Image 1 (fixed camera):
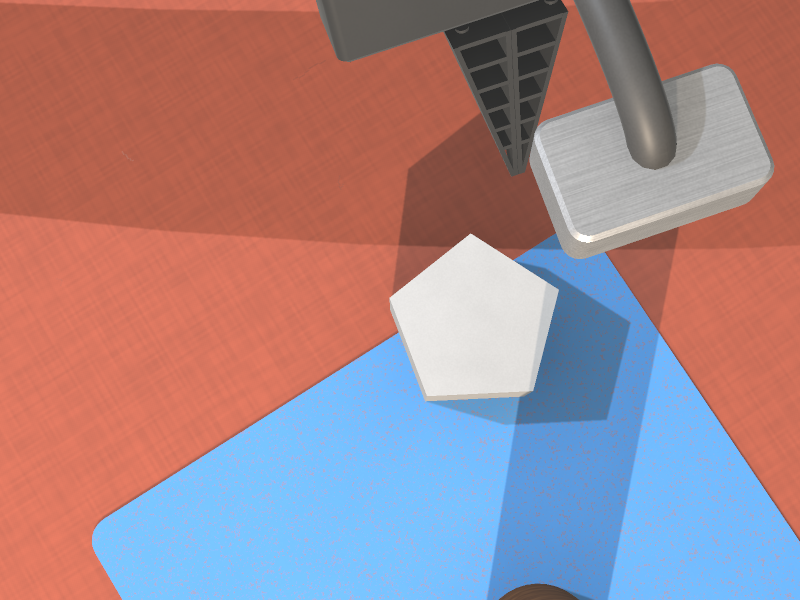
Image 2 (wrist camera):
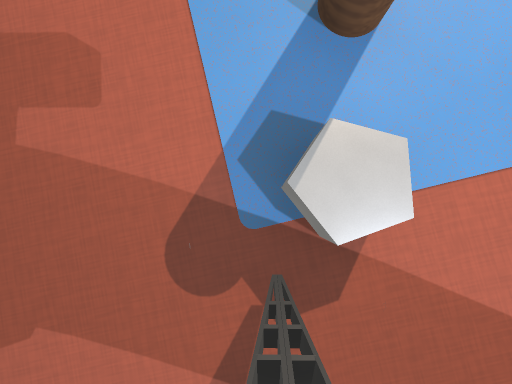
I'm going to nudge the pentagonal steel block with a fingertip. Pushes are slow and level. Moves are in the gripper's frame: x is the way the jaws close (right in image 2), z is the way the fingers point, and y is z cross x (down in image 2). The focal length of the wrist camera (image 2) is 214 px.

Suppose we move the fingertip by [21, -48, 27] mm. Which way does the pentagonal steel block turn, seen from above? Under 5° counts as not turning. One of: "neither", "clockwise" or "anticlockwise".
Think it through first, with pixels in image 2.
The push goes from [276, 278] to [308, 189].
In image 2, it goes mostly up.
The center of mass is at [342, 183].
The push's line passes left of the center of mass.
Pushing up, left of the center of mass, turns it clockwise.
Answer: clockwise

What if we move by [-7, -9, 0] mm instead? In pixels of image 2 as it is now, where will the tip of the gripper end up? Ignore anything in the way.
[266, 267]

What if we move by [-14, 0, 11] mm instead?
[254, 264]
